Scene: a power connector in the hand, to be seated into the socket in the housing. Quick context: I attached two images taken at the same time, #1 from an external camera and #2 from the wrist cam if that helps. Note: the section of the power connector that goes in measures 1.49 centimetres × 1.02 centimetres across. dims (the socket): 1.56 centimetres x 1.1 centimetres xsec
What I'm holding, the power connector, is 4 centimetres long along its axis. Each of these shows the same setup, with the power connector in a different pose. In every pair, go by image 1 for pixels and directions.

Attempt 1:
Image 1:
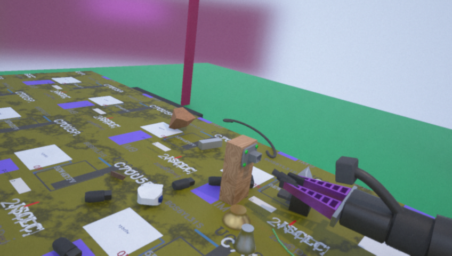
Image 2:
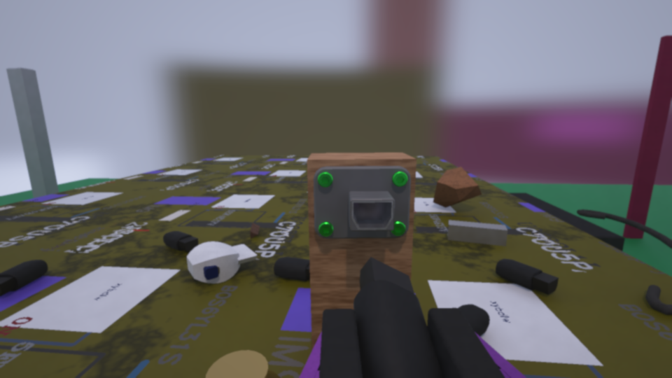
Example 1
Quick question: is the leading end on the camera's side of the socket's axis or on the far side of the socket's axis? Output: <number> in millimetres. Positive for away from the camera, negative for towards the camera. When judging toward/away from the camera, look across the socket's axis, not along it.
5
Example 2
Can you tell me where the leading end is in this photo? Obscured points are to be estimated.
(273, 171)
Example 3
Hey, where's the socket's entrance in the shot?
(258, 158)
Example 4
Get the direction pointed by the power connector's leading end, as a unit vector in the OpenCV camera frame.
[-0.75, -0.49, 0.44]
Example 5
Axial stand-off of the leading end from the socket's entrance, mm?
31 mm

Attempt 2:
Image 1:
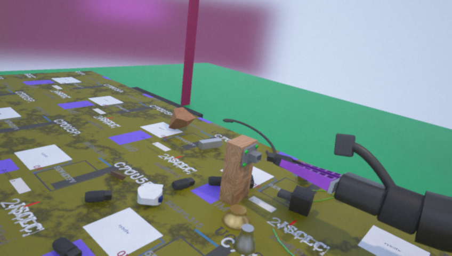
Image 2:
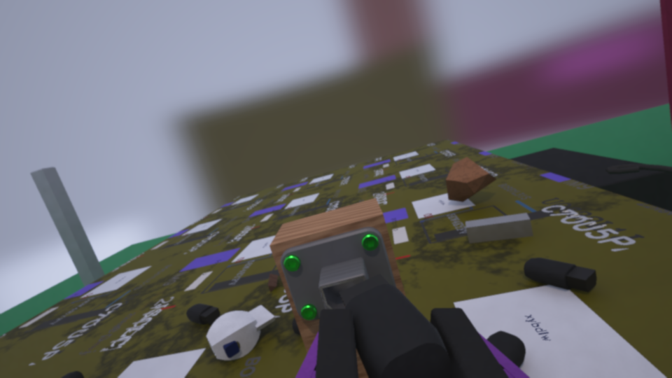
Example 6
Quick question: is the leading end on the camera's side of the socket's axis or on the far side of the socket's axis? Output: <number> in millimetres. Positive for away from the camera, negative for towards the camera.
5
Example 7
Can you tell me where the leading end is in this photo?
(267, 156)
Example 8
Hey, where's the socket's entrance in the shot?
(258, 158)
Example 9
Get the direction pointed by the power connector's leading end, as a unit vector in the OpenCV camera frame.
[-0.92, -0.20, 0.34]
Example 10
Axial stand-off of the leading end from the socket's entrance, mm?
12 mm

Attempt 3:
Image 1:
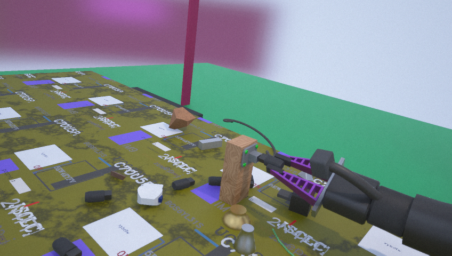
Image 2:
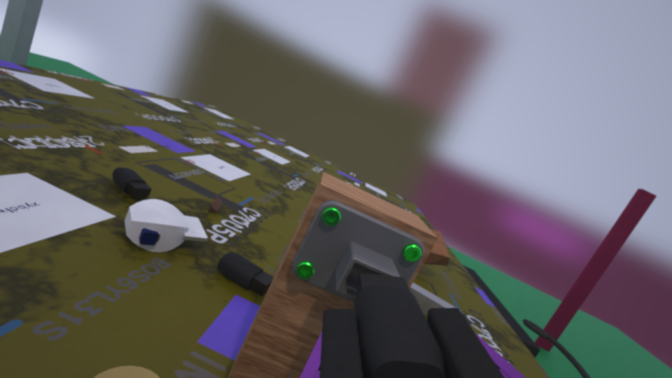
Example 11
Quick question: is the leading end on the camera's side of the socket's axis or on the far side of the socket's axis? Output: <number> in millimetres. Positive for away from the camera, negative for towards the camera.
3
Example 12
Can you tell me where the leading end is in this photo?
(260, 157)
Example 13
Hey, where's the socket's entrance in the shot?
(258, 158)
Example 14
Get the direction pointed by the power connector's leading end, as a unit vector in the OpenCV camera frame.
[-0.81, -0.29, 0.51]
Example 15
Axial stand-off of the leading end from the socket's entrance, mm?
1 mm

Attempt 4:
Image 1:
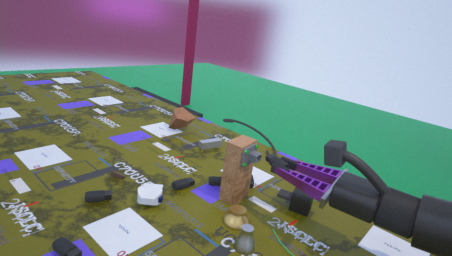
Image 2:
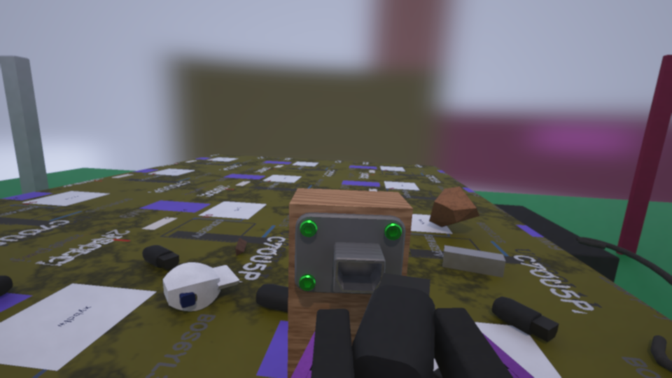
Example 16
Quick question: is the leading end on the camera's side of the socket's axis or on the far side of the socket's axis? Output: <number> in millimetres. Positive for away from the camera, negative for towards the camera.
13
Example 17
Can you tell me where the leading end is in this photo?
(268, 157)
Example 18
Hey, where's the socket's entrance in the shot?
(258, 158)
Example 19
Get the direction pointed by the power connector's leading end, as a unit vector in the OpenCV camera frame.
[-0.58, -0.35, 0.74]
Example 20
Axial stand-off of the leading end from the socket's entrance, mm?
10 mm

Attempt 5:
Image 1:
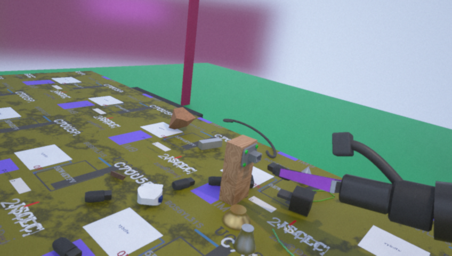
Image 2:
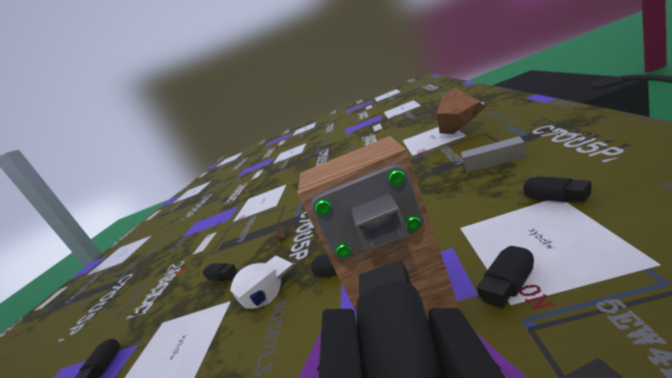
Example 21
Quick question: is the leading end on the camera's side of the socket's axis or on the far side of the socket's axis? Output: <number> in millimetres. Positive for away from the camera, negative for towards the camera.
-3
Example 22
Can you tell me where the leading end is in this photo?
(269, 166)
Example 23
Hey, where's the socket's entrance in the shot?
(258, 158)
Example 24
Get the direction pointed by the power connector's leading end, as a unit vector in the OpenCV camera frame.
[-0.72, -0.31, 0.62]
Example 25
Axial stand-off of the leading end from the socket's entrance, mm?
24 mm

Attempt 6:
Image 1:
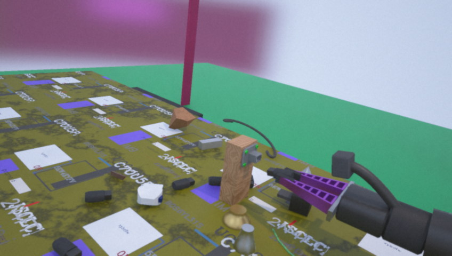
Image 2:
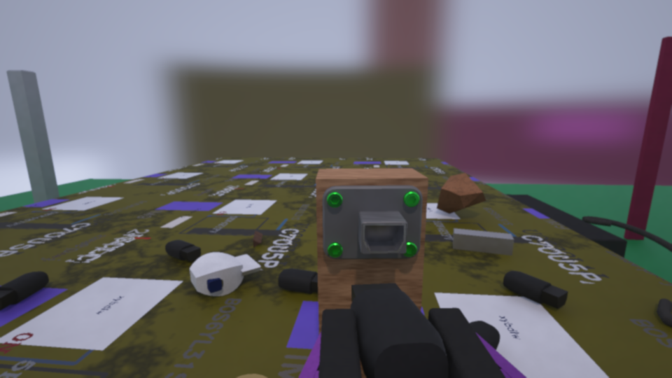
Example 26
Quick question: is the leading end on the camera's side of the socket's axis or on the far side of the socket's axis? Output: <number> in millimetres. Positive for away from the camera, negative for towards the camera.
-1
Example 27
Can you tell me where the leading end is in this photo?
(268, 171)
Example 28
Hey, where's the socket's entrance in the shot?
(258, 158)
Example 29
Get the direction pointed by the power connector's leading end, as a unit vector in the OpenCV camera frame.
[-0.86, -0.11, 0.51]
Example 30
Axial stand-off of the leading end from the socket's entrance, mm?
24 mm
